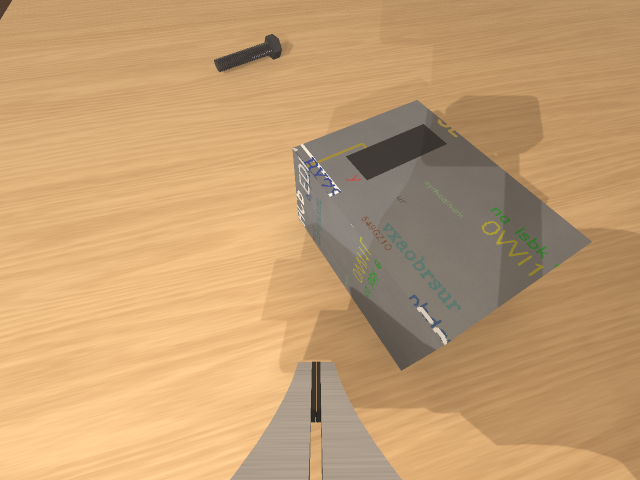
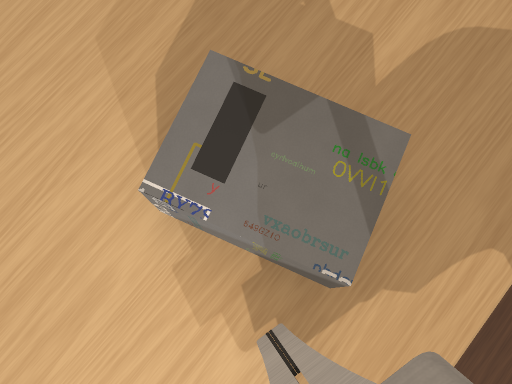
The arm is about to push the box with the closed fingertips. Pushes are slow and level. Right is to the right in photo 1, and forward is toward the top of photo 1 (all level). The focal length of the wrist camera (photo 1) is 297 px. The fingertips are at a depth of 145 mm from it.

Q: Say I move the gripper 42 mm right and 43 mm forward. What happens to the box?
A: It slides, and turns counterclockwise by about 10° (seen from above).

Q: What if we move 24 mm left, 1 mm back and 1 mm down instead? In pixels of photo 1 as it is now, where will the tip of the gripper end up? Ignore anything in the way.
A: [266, 368]

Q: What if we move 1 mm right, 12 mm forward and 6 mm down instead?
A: [318, 343]
